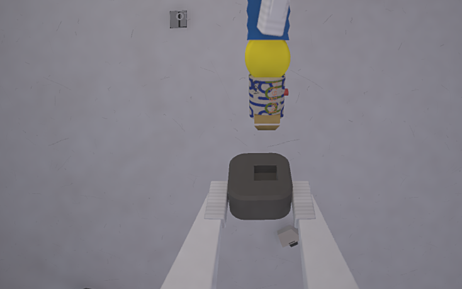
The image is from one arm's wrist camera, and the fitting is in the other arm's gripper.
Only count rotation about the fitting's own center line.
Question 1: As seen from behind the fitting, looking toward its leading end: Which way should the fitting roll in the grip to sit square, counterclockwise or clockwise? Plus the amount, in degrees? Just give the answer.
Counterclockwise, 10°

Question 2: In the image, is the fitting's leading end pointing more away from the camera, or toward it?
Away
